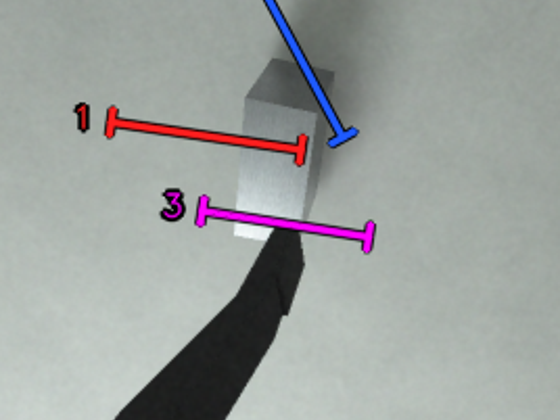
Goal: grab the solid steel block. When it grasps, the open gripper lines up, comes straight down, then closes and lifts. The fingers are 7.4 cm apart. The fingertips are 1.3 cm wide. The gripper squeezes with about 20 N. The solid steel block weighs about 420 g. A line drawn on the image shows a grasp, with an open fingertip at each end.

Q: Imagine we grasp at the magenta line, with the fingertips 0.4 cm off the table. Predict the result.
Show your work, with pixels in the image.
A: Open fingertips: (202, 211) and (368, 237)
Way in: clear.
Between the pads: nothing. They close 0.9 cm to the side of it.
Answer: The fingers miss it, and close on air.
